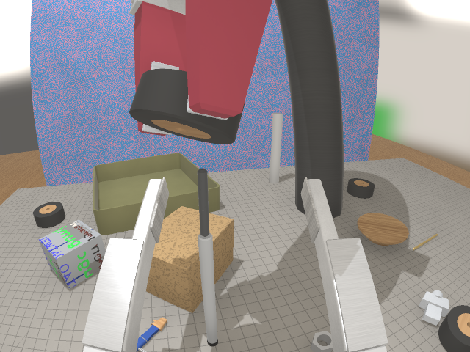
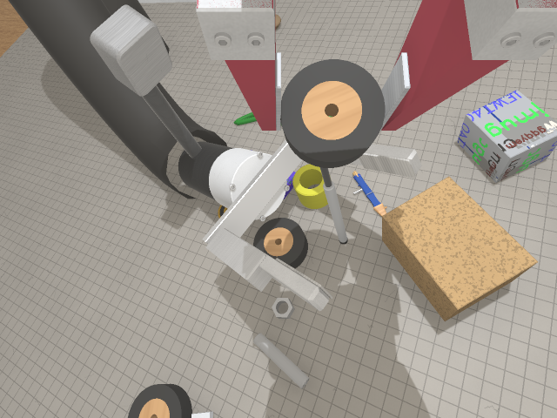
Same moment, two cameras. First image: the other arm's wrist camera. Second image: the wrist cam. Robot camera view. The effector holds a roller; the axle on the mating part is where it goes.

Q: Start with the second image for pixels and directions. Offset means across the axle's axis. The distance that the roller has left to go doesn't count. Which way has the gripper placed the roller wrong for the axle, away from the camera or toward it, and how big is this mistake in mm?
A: Away from the camera, 5 mm.
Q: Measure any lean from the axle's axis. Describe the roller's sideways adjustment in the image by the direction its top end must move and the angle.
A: Left, 6°
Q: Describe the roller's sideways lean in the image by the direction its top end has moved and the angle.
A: Right, 6°
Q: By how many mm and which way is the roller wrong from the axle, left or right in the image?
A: 9 mm right
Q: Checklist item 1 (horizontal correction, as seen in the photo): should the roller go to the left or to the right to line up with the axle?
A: Left
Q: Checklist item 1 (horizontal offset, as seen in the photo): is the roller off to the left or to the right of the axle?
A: Right
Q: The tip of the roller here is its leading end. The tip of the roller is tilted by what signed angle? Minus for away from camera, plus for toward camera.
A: -26°
